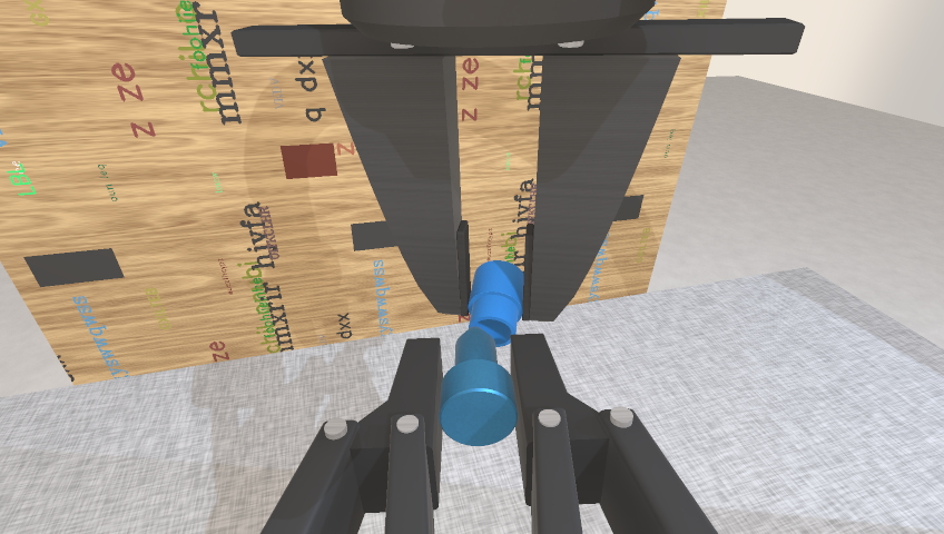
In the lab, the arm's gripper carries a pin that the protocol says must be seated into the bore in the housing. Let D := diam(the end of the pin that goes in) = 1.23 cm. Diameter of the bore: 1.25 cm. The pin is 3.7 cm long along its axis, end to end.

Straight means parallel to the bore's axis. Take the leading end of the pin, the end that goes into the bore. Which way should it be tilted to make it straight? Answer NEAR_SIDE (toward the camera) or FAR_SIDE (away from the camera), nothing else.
NEAR_SIDE
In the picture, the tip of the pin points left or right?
left
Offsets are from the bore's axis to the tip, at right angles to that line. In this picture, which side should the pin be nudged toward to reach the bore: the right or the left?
It should be nudged toward the right.
